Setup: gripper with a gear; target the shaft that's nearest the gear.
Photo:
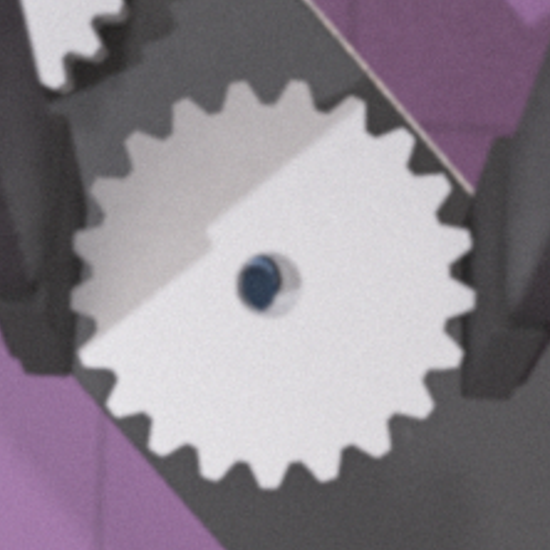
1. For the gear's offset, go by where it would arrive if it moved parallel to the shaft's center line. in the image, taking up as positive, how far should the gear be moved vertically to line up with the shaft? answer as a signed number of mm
-1 mm
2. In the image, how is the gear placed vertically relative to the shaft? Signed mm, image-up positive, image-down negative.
+1 mm
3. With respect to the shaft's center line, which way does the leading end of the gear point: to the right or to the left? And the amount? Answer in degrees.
3° right
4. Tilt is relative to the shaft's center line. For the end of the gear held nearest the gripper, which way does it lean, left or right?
left
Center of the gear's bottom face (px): [273, 282]
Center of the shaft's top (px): [252, 289]
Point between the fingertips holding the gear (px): [270, 299]
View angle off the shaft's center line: 3°
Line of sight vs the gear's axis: 3°
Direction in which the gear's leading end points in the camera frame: [0.08, -0.06, 1.00]
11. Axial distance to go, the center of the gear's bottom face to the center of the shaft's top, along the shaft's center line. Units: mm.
Hard to tell from nearly end-on: probably 0 to 8 mm. A look from the side would settle it.
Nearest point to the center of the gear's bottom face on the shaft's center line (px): [252, 291]
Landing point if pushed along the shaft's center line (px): [273, 281]
